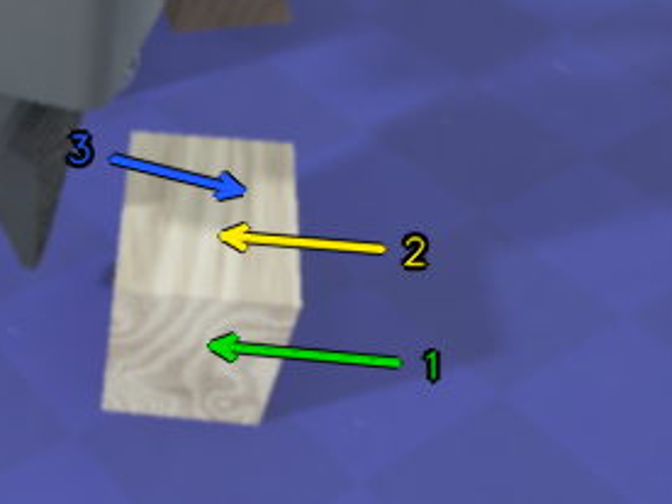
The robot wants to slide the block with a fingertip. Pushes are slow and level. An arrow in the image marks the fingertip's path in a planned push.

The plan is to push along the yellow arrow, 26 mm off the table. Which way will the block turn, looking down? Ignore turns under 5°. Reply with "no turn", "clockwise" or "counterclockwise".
counterclockwise
